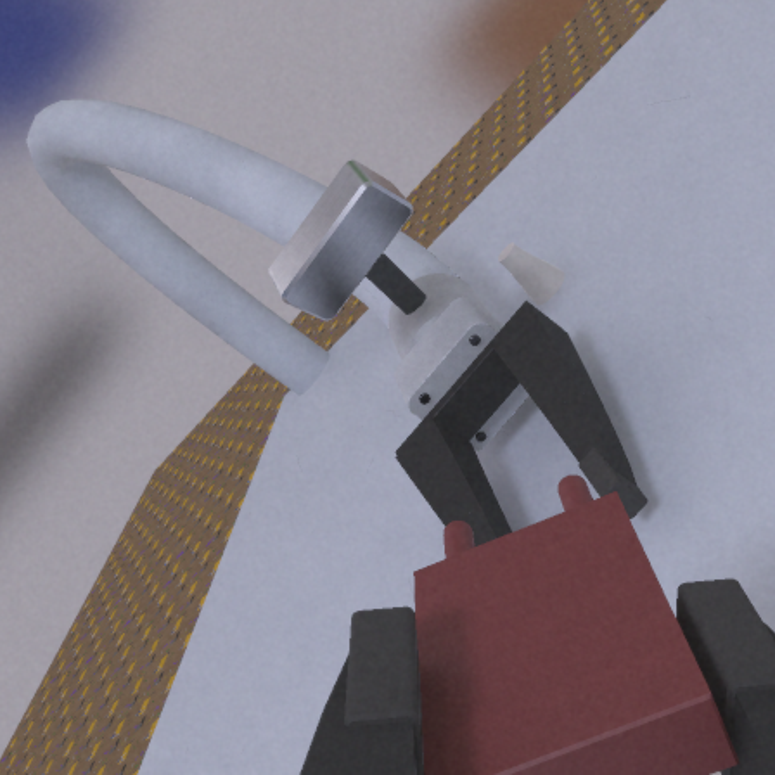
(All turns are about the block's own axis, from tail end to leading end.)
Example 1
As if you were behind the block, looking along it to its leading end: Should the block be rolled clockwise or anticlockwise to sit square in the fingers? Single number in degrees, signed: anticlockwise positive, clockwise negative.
-19.2
